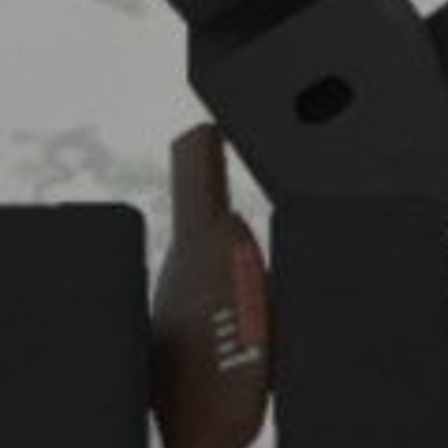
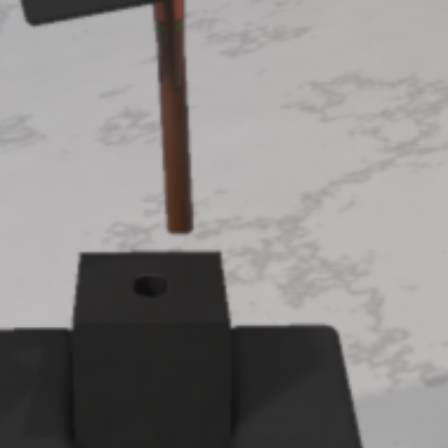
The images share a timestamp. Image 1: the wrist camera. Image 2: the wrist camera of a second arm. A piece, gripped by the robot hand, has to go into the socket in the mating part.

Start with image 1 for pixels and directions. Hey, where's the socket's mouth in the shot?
[322, 101]
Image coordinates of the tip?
[196, 143]
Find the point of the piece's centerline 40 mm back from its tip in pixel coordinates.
[217, 438]
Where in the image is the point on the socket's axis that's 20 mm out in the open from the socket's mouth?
[341, 213]
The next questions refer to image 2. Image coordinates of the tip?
[180, 226]
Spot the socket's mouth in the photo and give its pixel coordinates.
[150, 284]
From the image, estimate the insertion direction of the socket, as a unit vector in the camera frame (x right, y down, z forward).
[0.02, 0.98, 0.22]
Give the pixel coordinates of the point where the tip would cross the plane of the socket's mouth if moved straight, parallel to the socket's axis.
[180, 244]
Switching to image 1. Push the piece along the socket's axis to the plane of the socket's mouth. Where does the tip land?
[196, 133]
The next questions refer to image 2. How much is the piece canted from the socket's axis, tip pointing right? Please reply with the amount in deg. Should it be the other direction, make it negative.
2
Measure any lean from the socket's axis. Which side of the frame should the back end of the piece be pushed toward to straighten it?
Right
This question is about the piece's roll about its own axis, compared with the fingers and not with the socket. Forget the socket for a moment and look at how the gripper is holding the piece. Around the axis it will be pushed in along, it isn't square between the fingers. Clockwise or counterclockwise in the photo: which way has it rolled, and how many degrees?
counterclockwise, 31 degrees
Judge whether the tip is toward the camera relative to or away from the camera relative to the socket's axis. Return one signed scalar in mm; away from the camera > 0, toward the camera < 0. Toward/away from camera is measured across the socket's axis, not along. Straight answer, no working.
9.3
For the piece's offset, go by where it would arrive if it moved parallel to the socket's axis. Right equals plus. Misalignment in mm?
2.8 mm
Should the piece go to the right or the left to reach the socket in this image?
The left
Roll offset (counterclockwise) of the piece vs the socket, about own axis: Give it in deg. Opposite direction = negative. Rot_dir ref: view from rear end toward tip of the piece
0
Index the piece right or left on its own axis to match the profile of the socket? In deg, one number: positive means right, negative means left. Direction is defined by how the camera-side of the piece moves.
0
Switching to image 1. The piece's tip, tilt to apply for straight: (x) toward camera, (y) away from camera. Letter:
y
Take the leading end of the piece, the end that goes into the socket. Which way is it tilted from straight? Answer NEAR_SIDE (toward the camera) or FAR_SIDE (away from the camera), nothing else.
NEAR_SIDE
